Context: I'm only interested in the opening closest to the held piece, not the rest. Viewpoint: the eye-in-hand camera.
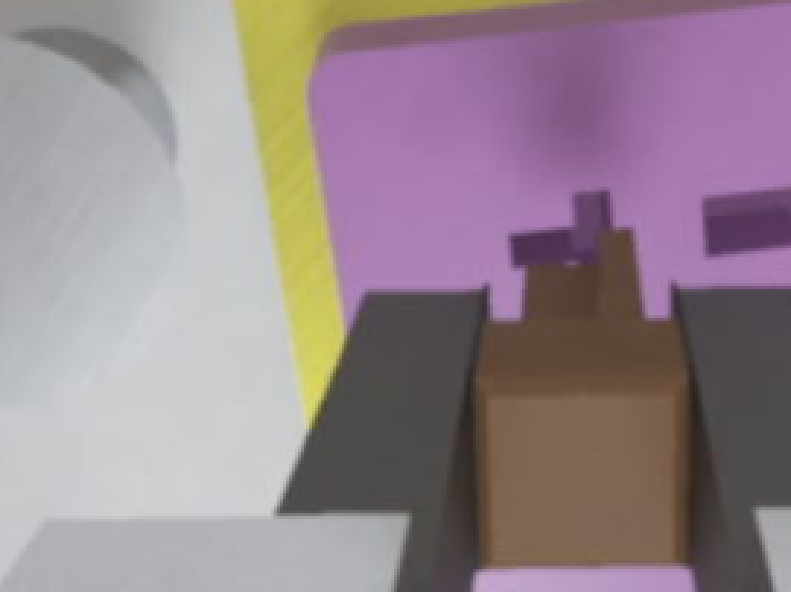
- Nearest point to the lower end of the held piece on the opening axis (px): (572, 282)
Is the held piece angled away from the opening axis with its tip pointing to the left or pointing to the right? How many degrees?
Right, 5.0 degrees
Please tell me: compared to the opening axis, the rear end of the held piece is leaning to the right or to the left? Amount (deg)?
Left, 5.0 degrees
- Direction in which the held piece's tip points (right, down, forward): [-0.02, -0.29, 0.96]
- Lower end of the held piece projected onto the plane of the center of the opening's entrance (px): (569, 243)
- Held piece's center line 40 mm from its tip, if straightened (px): (630, 451)
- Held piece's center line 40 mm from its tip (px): (581, 439)
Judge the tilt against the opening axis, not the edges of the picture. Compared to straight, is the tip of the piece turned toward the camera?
No
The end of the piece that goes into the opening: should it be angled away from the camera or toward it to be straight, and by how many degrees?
Toward the camera, 3.1°
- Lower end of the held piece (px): (580, 280)
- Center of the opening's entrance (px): (562, 245)
